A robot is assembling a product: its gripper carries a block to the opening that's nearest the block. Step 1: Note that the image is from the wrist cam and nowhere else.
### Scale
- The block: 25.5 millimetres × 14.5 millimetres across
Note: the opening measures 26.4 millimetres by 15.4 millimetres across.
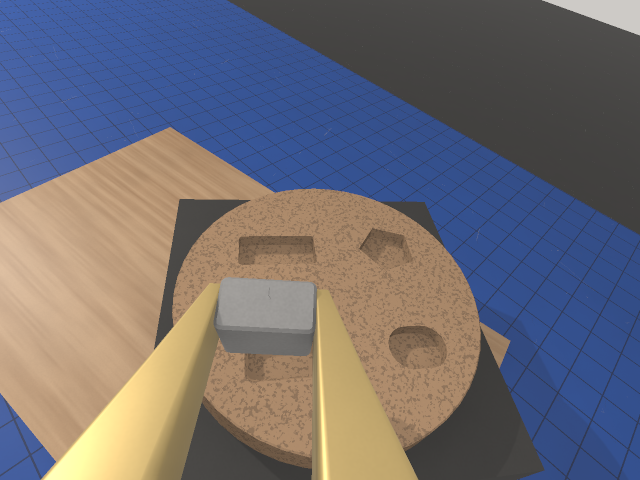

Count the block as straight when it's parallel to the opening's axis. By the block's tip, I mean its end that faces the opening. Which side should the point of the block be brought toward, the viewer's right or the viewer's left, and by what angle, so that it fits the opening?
The viewer's left, 3°
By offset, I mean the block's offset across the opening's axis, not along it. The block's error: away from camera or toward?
Toward the camera.
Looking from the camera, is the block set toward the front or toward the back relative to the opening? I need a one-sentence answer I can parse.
It is set toward the front.
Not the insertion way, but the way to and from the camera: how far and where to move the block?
3.7 mm farther from the camera
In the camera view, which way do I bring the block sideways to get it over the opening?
To the right
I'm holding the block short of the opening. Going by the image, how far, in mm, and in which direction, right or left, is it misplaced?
5.9 mm, left
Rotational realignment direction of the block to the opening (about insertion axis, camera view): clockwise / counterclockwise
counterclockwise
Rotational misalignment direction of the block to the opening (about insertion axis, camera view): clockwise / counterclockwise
clockwise
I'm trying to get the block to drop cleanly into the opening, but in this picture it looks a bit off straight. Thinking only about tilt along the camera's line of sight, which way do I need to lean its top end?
Away from the camera
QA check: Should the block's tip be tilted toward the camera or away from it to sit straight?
The tip should be tilted 9° toward the camera.
